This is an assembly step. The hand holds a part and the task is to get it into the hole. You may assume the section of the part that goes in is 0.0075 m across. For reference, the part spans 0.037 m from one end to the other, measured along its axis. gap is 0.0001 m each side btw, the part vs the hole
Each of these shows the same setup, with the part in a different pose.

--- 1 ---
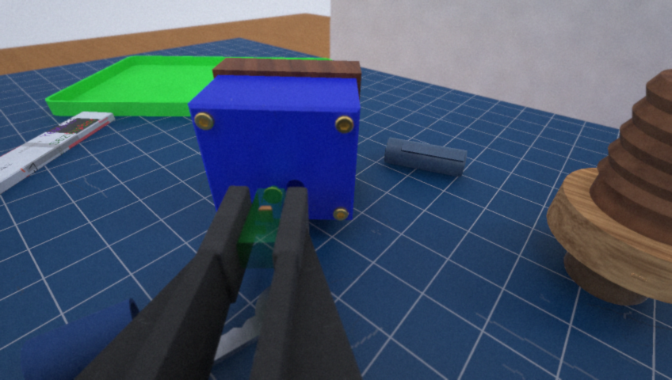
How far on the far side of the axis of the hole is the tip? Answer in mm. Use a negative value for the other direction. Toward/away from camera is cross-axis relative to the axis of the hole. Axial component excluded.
3
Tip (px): (274, 189)
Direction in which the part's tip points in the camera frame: [-0.04, -0.57, 0.82]

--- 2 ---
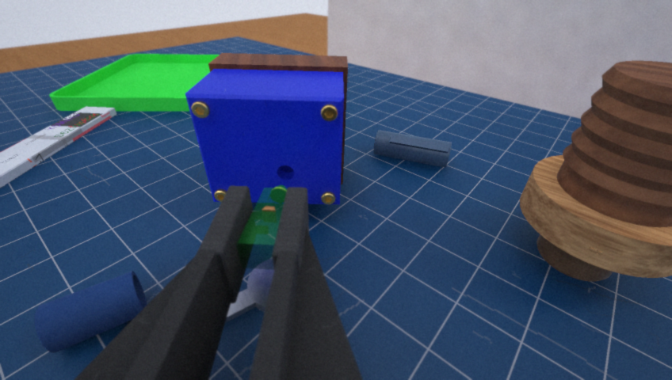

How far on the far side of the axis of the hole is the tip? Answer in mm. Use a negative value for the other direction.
0
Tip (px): (281, 188)
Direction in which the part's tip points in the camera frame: [0.05, -0.59, 0.81]

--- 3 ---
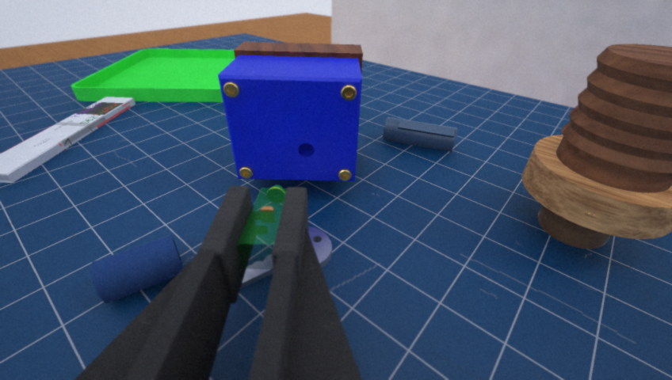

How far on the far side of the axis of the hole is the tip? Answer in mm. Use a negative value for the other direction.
5
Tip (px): (277, 188)
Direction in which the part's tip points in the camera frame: [0.01, -0.59, 0.81]

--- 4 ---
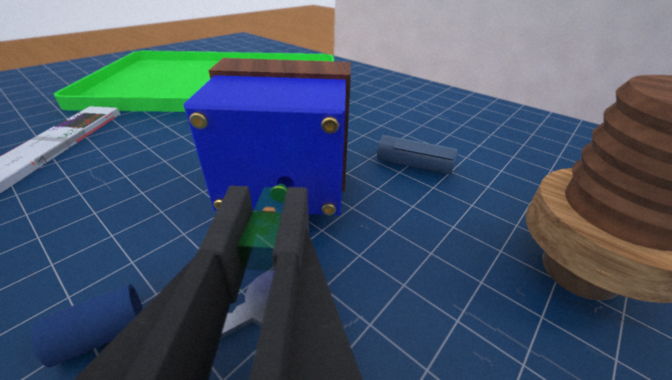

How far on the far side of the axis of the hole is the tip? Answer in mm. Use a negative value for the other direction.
-3
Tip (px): (281, 187)
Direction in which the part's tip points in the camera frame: [0.06, -0.62, 0.78]

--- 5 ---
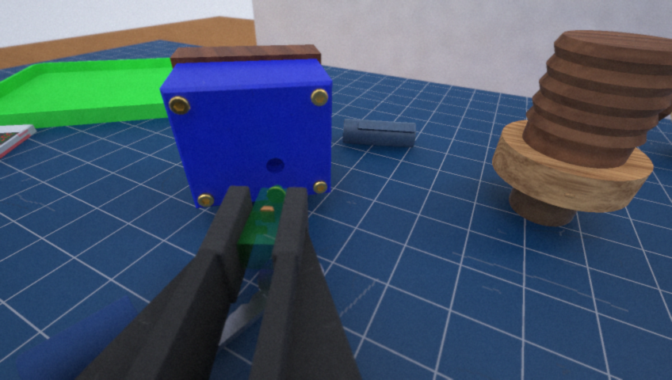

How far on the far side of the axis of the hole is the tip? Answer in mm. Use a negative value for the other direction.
6
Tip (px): (277, 188)
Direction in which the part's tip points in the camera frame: [0.01, -0.59, 0.81]
